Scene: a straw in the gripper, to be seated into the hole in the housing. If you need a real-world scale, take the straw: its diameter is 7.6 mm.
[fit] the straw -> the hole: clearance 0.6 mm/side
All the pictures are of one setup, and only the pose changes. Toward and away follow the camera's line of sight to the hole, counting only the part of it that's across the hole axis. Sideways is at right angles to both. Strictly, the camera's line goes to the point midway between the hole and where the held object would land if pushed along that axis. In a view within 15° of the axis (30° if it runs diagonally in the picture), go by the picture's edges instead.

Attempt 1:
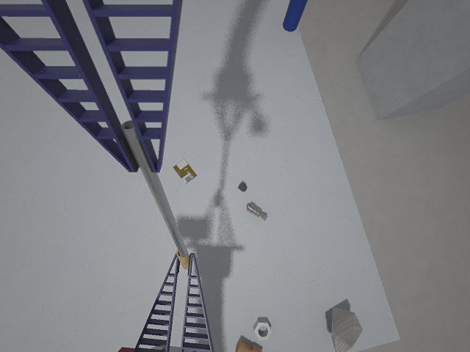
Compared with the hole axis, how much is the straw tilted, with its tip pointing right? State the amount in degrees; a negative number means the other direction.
0
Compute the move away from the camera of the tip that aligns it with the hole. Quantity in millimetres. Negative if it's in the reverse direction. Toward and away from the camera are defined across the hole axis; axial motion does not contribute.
6
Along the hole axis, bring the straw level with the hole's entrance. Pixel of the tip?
[185, 256]
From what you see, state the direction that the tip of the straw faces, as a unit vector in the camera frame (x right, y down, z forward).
[0.00, 0.68, 0.74]

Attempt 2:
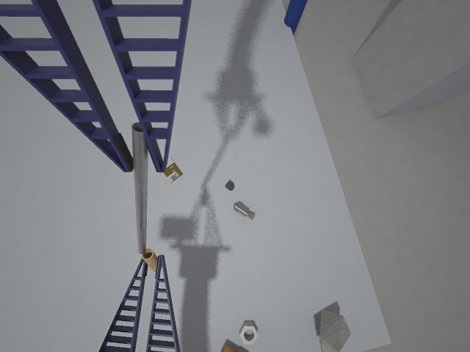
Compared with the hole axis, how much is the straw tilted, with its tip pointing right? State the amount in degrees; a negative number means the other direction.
-17
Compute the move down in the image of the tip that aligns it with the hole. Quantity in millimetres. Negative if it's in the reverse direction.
3
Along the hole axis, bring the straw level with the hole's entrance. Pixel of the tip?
[142, 250]
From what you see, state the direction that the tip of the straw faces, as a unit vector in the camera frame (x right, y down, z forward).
[-0.29, 0.64, 0.71]

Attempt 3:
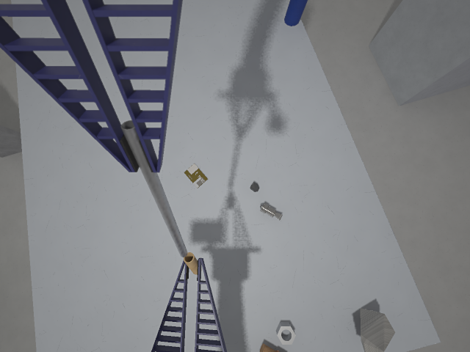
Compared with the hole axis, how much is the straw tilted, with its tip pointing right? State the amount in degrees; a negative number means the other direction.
-7
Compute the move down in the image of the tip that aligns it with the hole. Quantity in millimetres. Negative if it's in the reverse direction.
0
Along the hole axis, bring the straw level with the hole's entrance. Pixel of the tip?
[186, 257]
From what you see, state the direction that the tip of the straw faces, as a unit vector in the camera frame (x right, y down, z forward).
[0.00, 0.68, 0.74]

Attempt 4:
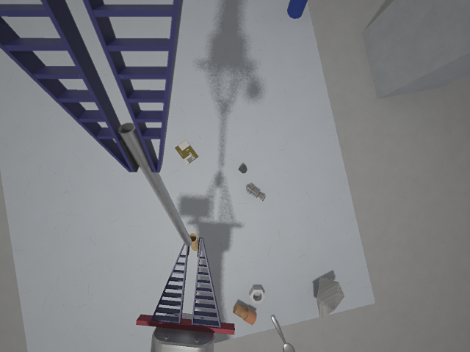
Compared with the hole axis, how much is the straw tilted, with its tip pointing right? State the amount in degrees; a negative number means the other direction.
1
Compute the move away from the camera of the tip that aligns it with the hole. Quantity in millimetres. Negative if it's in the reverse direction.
11
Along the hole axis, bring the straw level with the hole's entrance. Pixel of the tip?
[191, 248]
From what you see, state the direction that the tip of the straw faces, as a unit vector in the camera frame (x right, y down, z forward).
[0.02, 0.61, 0.79]

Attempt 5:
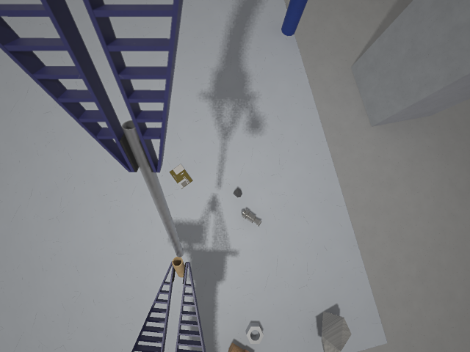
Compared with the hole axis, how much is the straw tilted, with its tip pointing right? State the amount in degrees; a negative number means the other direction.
0
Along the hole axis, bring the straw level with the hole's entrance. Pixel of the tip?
[183, 261]
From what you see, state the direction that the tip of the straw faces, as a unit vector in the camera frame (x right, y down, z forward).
[-0.03, 0.68, 0.74]

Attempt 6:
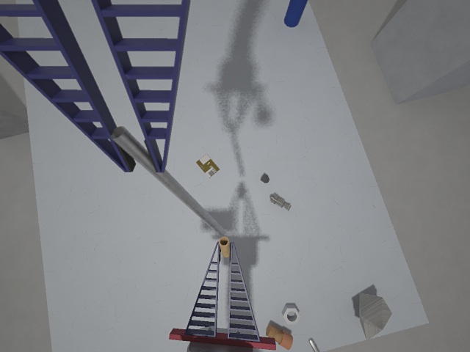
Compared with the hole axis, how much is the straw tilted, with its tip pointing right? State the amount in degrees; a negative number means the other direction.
13
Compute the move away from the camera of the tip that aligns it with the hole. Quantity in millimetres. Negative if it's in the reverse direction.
0
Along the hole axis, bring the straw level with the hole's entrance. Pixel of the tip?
[224, 241]
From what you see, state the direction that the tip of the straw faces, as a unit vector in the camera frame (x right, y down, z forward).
[0.27, 0.53, 0.80]

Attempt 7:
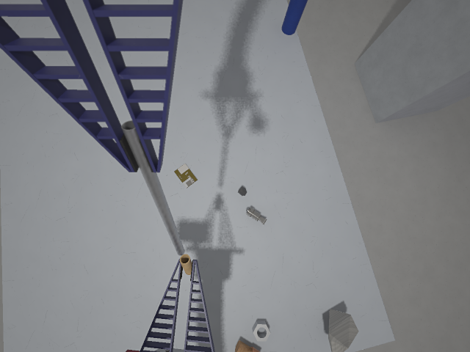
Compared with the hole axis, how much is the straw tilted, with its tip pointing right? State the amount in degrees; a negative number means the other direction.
-1
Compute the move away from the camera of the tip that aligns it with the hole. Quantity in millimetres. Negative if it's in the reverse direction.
1
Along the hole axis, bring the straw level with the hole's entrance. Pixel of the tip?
[184, 260]
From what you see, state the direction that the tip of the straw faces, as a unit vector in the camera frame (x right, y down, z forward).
[-0.02, 0.67, 0.75]

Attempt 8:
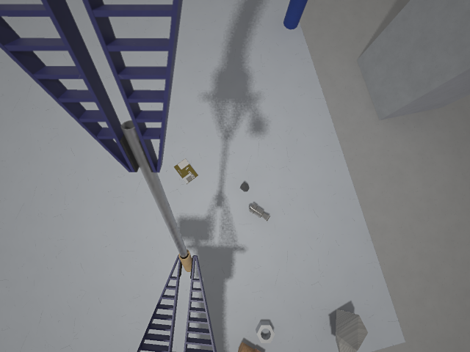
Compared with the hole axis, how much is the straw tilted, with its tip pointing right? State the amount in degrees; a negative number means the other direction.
0
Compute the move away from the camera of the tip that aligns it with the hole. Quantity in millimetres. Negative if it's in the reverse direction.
0
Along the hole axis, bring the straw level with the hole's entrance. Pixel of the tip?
[184, 254]
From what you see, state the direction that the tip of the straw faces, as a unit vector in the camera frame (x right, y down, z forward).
[0.00, 0.68, 0.74]
